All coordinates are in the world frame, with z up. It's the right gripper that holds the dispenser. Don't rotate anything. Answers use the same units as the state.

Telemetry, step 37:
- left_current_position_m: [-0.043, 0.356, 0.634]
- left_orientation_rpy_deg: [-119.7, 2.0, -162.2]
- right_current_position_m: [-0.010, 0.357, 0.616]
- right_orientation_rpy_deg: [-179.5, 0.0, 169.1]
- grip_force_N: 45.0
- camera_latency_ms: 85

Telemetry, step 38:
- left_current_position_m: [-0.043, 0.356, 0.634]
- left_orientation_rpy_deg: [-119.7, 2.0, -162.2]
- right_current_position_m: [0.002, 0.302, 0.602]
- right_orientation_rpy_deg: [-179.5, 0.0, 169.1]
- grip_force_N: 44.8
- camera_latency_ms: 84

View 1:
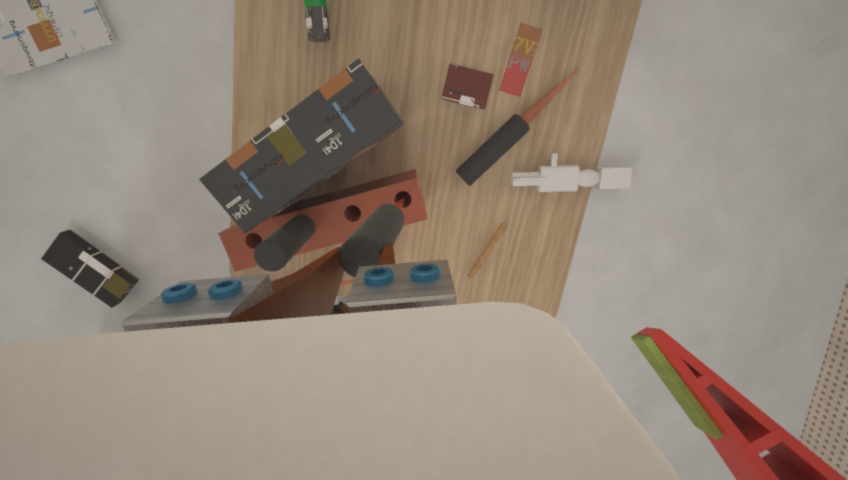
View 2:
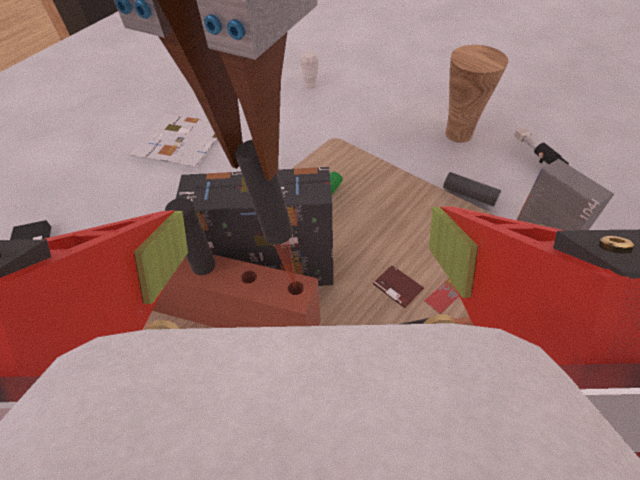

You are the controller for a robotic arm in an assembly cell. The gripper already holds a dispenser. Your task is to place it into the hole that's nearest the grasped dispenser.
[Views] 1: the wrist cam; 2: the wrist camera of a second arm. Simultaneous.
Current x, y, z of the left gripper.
[-0.043, 0.356, 0.634]
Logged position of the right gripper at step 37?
[-0.010, 0.357, 0.616]
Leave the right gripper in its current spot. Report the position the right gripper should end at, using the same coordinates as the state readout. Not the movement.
[0.002, 0.302, 0.602]
